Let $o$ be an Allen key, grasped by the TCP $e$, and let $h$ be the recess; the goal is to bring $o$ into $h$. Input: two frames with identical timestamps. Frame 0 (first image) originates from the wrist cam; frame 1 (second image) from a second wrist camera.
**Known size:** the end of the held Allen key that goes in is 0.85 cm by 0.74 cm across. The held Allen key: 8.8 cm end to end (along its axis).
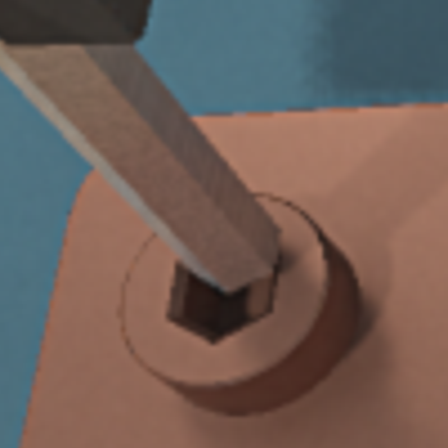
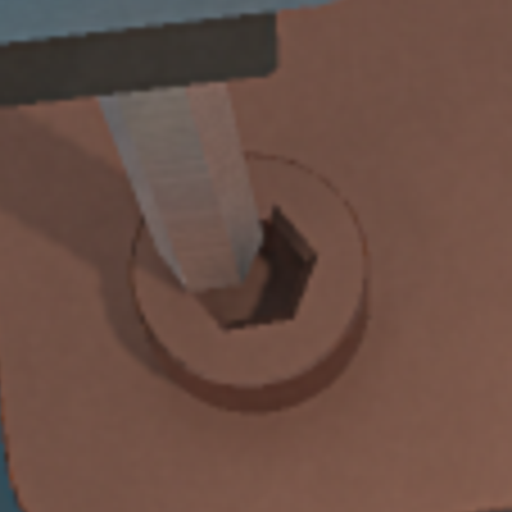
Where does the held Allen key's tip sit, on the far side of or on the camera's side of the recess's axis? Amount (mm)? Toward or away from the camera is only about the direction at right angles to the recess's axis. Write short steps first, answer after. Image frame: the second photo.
The second photo: tip at (211, 246), recess at (248, 266)
The first photo: tip at (239, 253), recess at (224, 286)
Let g be the gap along the axis, d the offset away from the second photo's camera, and s the offset to the right in the second photo
s ≈ -2.6 mm
In the second photo it looks 2.1 mm out along the axis: 0.29 g + 0.96 d + 0.03 s = 2.1
In the first photo it looks 1.3 mm out along the axis: 0.47 g - 0.64 d - 0.61 s = 1.3
Solving: g = 1.8 mm, d = 1.7 mm
Answer: Far side, 1.7 mm

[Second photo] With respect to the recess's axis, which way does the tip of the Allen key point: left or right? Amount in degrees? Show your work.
Tip at (211, 246)
20 mm back along its center line: (182, 156)
If it were straight, that would be at (191, 164)
The difference has a component of 7.4 px left
At about 14.0 px/mm, that's 7.4 / 14.0 = 0.5 mm
Its top leans asin(0.5 / 20) = 1° that way, so its tip points right
Answer: Right, 1°
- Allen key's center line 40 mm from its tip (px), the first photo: (85, 76)
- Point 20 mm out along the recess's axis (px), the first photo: (143, 215)
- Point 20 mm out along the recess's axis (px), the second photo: (234, 187)
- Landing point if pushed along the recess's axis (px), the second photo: (212, 252)
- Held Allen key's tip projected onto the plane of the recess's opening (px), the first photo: (245, 258)

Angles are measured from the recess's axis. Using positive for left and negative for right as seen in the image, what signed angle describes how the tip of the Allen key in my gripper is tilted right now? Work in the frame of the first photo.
2°
